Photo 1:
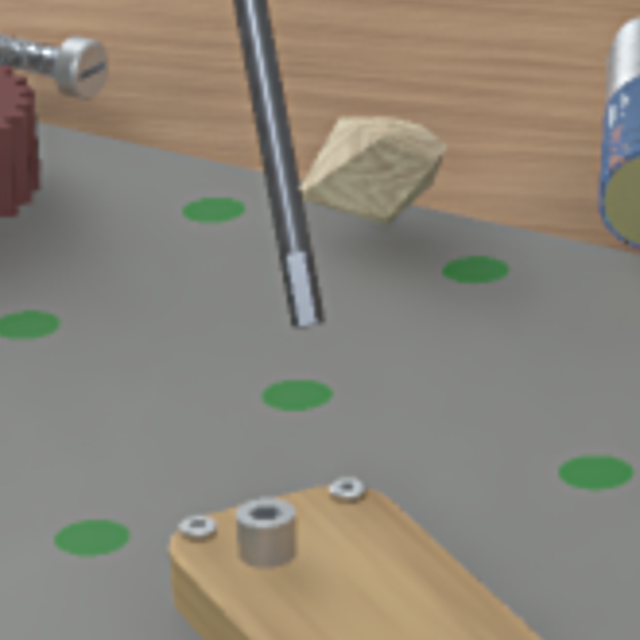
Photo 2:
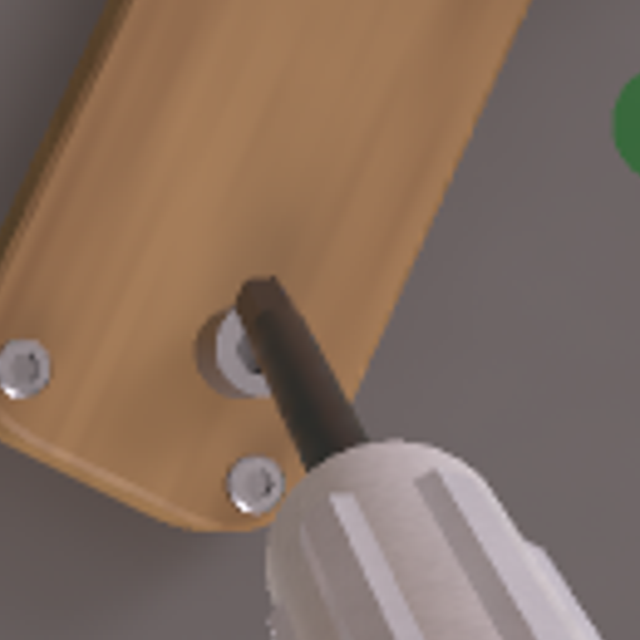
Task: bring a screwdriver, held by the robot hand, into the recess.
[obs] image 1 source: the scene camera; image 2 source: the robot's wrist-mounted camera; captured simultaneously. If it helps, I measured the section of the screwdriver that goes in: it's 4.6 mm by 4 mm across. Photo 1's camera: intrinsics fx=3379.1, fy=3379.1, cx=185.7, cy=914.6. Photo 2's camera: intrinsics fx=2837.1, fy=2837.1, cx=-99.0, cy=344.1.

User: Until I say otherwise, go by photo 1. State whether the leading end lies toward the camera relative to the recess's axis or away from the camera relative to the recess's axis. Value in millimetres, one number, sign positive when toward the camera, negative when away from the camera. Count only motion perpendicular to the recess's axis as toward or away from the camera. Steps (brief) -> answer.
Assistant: Photo 1: leading end at (308, 325), recess at (265, 512)
Photo 2: leading end at (261, 301), recess at (261, 348)
Let g be the gap along the axis, d the offset away from photo 1's camera, and s the offset to the right in photo 1
s ≈ 7.1 mm
In photo 1 it looks 25.2 mm out along the axis: 0.88 g + 0.47 d = 25.2
In photo 2 it looks 0.7 mm out along the axis: 0.31 g - 0.82 d - 0.48 s = 0.7
Solving: g = 26.1 mm, d = 4.8 mm
So: -4.8
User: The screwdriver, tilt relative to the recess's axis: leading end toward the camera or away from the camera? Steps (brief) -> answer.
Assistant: If it were straight, the screwdriver would be seen about 65° from end-on
It's seen about 86° from end-on
Its tail end leans 86 - 65 = 21° away from the camera, so its leading end points toward the camera
So: toward
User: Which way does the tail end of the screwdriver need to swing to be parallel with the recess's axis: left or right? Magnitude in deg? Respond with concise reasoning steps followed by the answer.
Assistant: Leading end at (308, 325)
30 mm back along its center line: (268, 104)
If it were straight, that would be at (300, 116)
The difference has a component of 31.1 px left
At about 7.49 px/mm, that's 31.1 / 7.49 = 4.2 mm
Its tail end leans asin(4.2 / 30) = 8° that way, so its leading end points right
So: 8° right
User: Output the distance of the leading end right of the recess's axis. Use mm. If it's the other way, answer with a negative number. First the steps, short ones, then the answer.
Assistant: Leading end at (308, 325), recess at (265, 512)
Gap along the axis ≈ 25.9 mm
Pushed straight in, it lands at (315, 493)
Its miss has a component of 50.6 px right
Scale that way ≈ 7.1 px/mm
Offset = 50.6 / 7.1 = 7.1 mm
So: 7.1
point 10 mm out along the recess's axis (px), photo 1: (262, 448)
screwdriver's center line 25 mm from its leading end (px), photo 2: (307, 395)
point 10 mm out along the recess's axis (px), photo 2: (298, 342)
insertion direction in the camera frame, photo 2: [-0.19, 0.06, 0.98]
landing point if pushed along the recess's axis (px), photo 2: (169, 322)
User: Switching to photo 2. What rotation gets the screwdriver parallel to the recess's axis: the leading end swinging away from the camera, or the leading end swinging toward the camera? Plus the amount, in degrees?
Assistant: 14° toward
